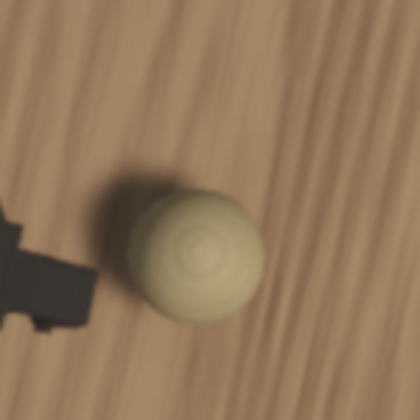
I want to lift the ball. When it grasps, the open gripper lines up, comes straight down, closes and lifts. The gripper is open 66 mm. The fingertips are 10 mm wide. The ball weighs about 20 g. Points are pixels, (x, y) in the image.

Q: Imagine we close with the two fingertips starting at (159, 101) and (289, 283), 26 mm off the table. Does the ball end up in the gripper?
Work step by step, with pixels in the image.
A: Way in: clear.
The fingers overlap it by 10 mm from their tips.
They only catch its edge, so the first finger pushes it aside.
Answer: No
